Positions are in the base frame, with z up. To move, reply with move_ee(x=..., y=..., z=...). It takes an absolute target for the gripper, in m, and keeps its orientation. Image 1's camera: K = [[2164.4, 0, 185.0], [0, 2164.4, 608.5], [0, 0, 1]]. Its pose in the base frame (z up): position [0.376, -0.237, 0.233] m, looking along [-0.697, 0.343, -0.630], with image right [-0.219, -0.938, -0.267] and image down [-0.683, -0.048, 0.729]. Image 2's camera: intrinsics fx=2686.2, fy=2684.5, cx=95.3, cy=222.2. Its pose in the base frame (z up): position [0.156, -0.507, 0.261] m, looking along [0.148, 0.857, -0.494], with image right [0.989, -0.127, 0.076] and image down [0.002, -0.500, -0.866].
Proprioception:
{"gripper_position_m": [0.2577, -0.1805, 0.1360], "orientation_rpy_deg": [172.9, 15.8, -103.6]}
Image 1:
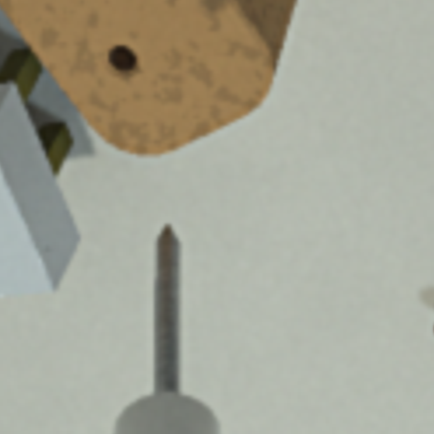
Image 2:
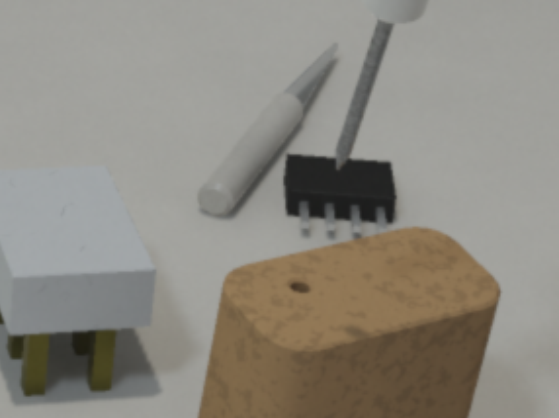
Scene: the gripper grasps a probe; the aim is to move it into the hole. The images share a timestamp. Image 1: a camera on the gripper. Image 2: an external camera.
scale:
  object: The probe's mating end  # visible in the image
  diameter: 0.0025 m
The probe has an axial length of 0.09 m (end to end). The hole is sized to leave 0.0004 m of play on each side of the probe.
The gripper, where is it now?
[0.2577, -0.1805, 0.1360]

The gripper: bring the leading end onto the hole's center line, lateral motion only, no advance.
move_ee(x=0.2592, y=-0.1695, z=0.1370)
